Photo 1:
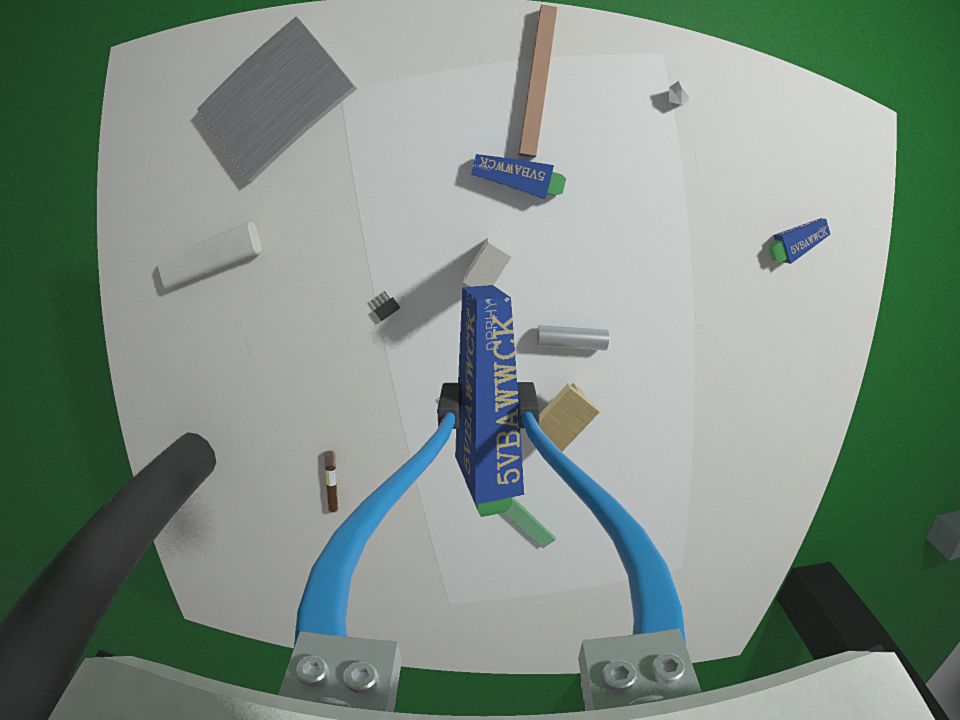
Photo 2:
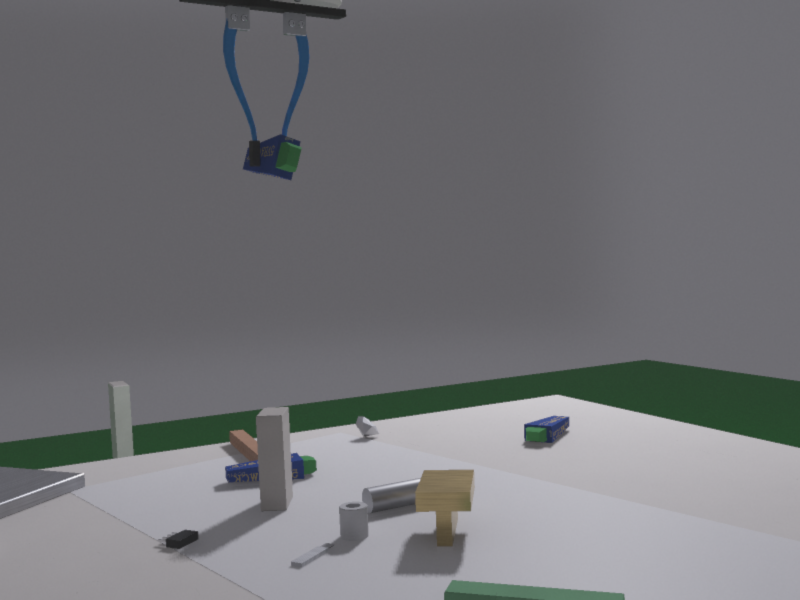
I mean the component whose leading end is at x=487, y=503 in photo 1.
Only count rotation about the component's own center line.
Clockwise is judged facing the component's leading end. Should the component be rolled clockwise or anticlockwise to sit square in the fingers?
anticlockwise

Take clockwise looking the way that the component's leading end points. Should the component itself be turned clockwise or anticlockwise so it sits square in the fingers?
clockwise

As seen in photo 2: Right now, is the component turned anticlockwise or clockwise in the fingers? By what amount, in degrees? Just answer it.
16° clockwise
